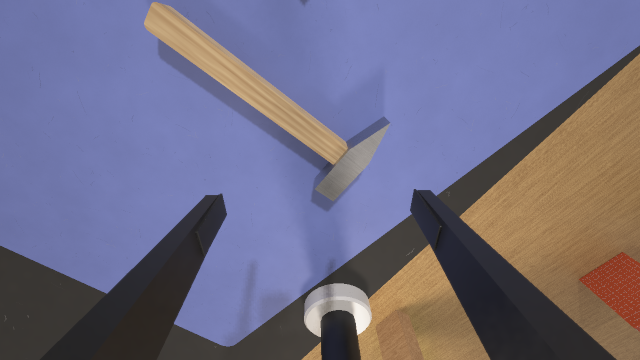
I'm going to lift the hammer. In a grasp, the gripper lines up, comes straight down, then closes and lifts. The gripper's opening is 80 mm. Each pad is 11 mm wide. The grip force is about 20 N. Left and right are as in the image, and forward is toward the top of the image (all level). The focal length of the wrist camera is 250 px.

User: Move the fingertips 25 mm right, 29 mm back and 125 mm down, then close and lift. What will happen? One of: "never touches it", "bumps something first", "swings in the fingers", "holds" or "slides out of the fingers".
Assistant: holds

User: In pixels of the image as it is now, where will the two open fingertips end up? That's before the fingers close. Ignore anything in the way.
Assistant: (300, 155) and (386, 154)

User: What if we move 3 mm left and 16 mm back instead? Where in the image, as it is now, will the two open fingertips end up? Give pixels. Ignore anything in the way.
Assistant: (225, 233) and (400, 229)

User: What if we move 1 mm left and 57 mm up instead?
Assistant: (138, 345) and (493, 335)

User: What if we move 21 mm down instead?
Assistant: (238, 180) and (397, 177)

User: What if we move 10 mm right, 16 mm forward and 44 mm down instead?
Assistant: (262, 135) and (406, 132)

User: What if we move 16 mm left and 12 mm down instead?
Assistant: (197, 190) and (368, 187)

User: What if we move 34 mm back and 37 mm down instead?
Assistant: (253, 217) and (382, 214)

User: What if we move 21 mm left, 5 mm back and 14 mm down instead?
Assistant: (191, 196) and (356, 192)

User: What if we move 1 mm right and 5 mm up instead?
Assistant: (223, 211) and (418, 207)
